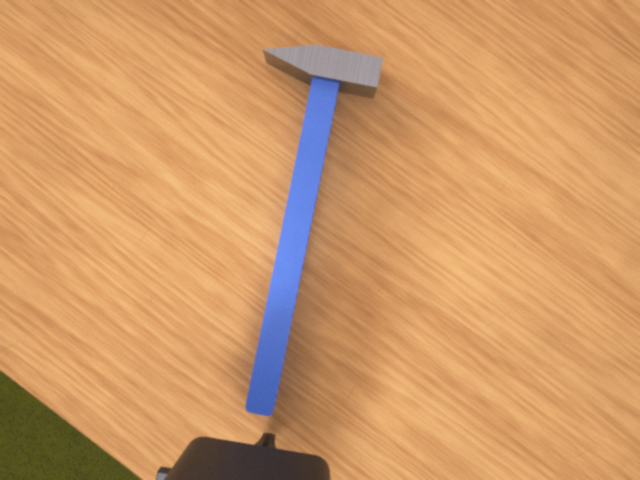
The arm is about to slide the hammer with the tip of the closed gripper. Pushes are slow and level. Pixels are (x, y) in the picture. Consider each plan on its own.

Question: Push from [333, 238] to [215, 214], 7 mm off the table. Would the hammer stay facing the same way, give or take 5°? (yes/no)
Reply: no

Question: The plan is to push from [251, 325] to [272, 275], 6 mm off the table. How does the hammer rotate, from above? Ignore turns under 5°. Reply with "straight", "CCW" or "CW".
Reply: straight

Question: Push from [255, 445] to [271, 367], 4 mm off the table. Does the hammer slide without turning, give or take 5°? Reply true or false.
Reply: true

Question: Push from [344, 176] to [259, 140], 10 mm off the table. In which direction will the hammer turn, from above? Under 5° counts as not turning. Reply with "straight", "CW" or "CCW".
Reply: CW

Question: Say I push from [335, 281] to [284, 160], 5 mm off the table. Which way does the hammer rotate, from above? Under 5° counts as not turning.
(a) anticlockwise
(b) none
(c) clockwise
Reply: c

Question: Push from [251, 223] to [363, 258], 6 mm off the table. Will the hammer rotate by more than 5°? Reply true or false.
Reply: true

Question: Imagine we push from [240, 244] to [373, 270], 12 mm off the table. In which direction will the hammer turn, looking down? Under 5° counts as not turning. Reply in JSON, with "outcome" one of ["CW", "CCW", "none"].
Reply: {"outcome": "CCW"}

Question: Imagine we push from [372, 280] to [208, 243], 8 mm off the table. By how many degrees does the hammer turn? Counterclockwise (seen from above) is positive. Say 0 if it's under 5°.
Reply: -29

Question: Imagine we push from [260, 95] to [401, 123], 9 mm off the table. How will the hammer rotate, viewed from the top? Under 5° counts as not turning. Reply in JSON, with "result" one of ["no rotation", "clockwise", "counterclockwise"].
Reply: {"result": "counterclockwise"}

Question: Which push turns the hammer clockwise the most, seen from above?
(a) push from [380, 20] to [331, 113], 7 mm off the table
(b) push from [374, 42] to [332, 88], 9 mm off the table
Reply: (a)
